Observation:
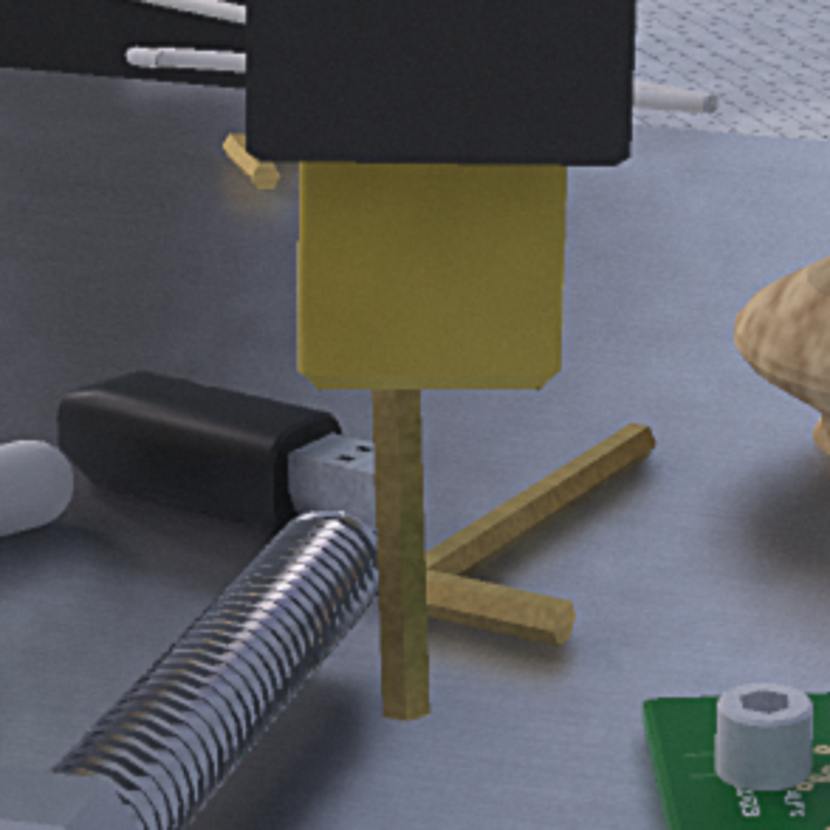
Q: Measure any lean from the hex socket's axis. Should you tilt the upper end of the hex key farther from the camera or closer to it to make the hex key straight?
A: closer
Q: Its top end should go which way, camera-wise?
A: Toward the camera.
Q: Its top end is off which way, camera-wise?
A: Away from the camera.
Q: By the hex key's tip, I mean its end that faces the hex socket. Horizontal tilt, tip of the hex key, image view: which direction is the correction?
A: Left
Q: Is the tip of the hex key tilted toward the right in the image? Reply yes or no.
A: yes
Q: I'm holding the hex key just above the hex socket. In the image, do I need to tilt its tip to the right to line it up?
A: No
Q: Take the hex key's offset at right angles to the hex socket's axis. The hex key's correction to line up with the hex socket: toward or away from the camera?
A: Away
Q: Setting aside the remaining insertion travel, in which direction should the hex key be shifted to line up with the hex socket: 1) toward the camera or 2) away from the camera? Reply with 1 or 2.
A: 2
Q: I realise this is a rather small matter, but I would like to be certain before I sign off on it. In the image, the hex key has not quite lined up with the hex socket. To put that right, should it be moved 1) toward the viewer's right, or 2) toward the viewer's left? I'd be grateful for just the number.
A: 1
